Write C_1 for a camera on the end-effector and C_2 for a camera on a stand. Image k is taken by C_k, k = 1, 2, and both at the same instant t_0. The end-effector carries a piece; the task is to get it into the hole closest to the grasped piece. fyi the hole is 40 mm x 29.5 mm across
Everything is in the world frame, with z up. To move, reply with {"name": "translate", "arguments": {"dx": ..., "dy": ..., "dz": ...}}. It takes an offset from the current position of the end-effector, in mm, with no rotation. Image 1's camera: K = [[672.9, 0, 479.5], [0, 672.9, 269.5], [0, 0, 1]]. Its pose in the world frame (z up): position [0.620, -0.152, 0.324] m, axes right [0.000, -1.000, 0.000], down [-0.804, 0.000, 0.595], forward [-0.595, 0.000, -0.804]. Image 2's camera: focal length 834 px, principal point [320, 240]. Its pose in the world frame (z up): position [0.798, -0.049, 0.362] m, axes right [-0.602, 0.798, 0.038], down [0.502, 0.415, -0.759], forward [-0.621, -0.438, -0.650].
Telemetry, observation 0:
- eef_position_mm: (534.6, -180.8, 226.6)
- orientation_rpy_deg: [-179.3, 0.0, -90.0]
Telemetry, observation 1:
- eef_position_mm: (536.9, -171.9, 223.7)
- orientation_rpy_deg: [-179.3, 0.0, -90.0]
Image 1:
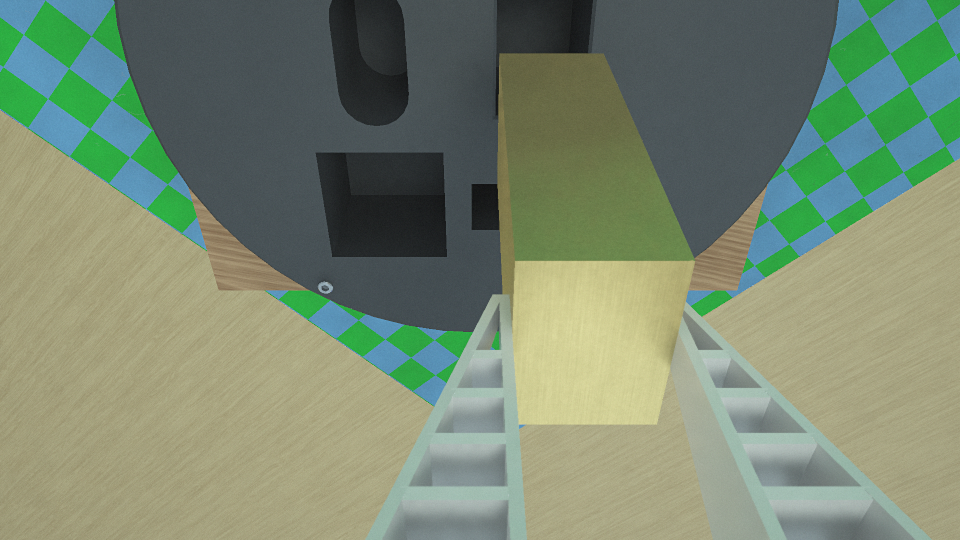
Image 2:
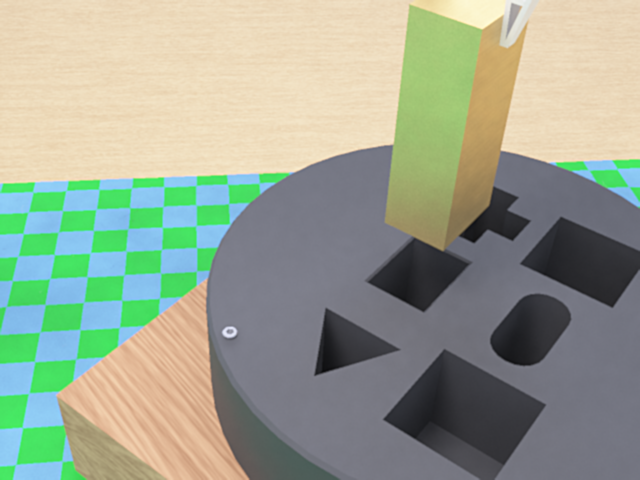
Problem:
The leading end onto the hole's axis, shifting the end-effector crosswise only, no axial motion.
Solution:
{"name": "translate", "arguments": {"dx": 8.8, "dy": -0.1, "dz": 0.0}}
